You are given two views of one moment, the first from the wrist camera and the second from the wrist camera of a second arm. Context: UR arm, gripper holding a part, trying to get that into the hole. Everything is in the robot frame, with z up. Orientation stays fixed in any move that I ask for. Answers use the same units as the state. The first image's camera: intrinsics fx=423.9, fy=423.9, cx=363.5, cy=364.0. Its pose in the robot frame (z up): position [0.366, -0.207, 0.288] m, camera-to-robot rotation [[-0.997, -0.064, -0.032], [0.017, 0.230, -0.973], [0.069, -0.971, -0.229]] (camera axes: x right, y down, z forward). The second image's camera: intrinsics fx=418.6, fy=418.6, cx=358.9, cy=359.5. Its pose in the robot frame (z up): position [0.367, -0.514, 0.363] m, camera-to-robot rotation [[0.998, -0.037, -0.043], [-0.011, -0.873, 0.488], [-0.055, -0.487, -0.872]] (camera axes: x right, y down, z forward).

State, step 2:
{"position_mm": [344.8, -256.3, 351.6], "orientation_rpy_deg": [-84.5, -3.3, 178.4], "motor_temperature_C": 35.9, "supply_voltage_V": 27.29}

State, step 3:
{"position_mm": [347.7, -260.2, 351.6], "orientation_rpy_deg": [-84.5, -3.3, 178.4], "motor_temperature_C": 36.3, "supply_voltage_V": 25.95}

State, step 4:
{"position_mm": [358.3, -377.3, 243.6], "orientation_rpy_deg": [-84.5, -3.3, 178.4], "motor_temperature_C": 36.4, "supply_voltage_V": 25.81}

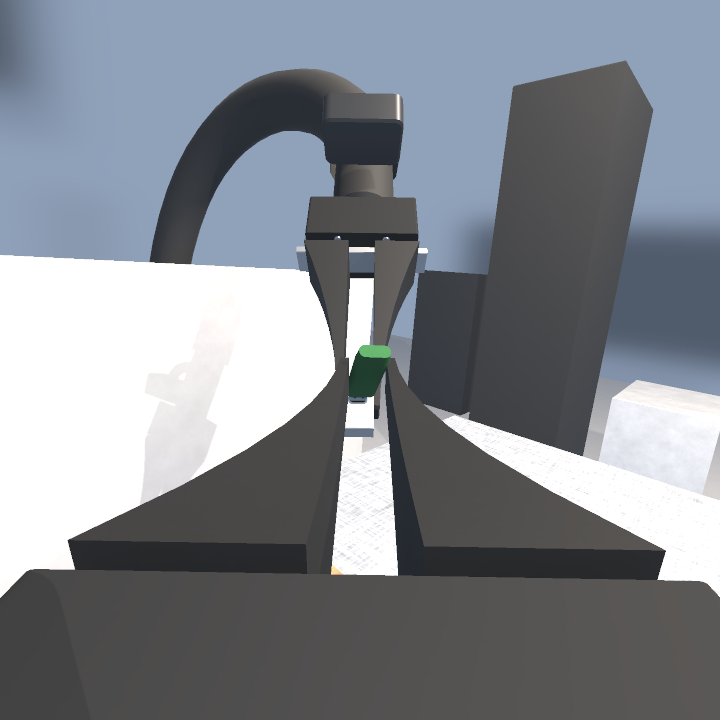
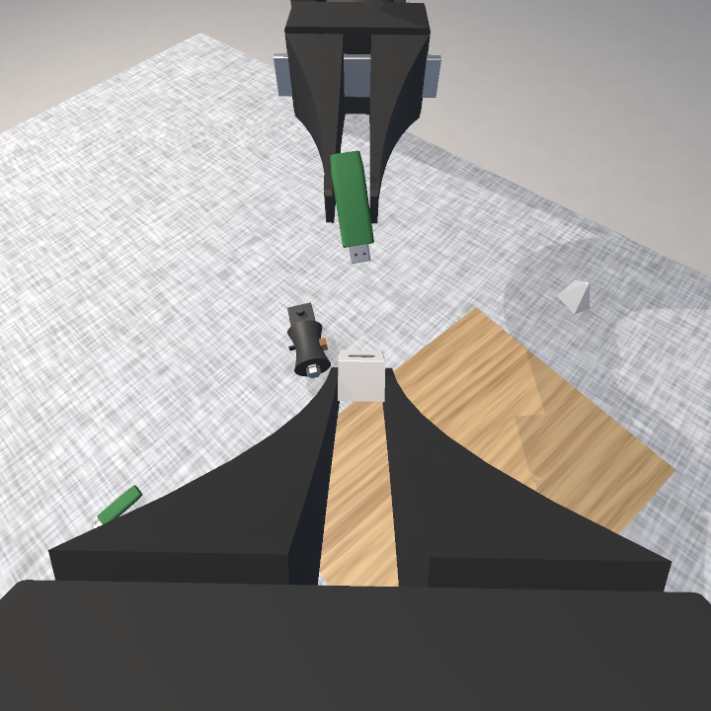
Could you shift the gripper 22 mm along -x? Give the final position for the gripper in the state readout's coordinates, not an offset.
[336.3, -377.3, 243.6]
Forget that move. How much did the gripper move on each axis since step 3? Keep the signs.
[10.6, -117.1, -108.0]
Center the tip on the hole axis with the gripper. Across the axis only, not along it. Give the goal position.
[359.5, -386.4, 254.5]
